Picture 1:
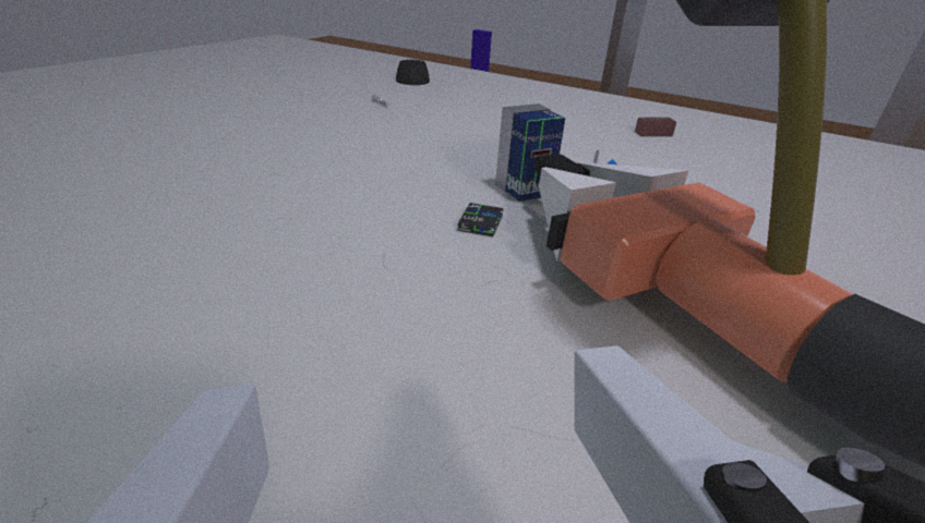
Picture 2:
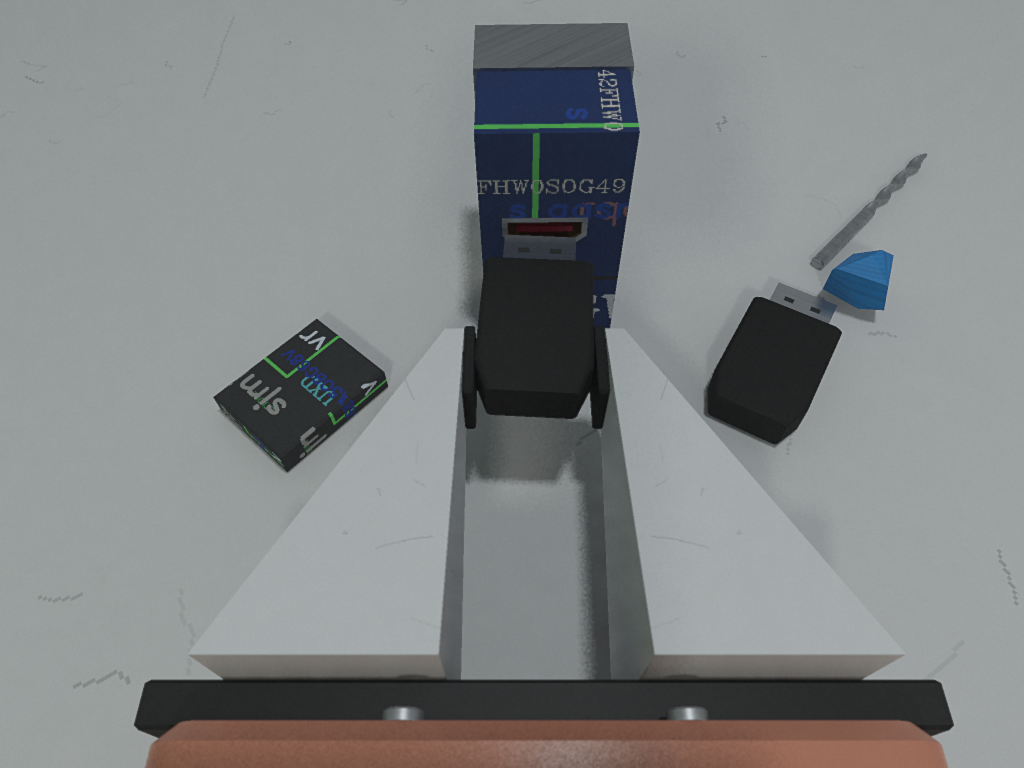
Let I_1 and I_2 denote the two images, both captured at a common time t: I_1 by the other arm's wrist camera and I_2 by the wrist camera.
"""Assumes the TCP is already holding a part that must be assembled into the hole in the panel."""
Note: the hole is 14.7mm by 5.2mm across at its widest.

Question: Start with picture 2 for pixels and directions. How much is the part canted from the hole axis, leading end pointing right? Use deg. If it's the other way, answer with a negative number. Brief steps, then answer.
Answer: Leading end at [540, 243]
30 mm back along its center line: [533, 363]
If it were straight, that would be at [543, 365]
The difference has a component of 9.8 px left
At about 5.65 px/mm, that's 9.8 / 5.65 = 1.7 mm
Its rear end leans asin(1.7 / 30) = 3° that way, so its leading end points right
Answer: 3

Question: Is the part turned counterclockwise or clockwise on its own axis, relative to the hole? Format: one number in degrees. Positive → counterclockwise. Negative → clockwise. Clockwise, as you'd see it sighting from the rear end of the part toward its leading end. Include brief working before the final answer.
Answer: Across its leading end, its midline runs from [505, 242] to [575, 245]
Matched to the hole, that would run from [505, 242] to [575, 244]
So it's rolled about 1° clockwise
Answer: -1

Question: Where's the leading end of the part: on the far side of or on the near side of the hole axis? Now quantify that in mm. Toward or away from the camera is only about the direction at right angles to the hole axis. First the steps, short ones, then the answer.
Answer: Picture 2: leading end at [540, 243], hole at [544, 231]
Picture 1: leading end at [541, 157], hole at [540, 154]
Let g be the gap along the axis, d the offset away from picture 2's camera, and s the offset to the right in picture 2
s ≈ -1.0 mm
In picture 2 it looks 2.3 mm out along the axis: 0.7 g + 0.72 d = 2.3
In picture 1 it looks 1.7 mm across the axis (down is positive): 0.83 d - 0.55 s = 1.7
Solving: g = 1.9 mm, d = 1.4 mm
Answer: Far side, 1.4 mm
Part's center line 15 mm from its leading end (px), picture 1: [552, 165]
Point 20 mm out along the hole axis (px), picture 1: [558, 165]
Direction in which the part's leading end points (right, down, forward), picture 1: [-0.40, -0.50, 0.77]
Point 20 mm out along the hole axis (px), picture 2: [547, 308]
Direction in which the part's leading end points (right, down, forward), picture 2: [0.06, -0.82, 0.57]
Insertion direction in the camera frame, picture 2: [0.00, -0.83, 0.56]
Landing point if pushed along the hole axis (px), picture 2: [539, 237]
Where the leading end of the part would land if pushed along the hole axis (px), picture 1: [539, 156]

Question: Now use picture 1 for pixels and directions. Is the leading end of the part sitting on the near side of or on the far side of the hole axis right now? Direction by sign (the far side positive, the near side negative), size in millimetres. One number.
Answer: 0.0
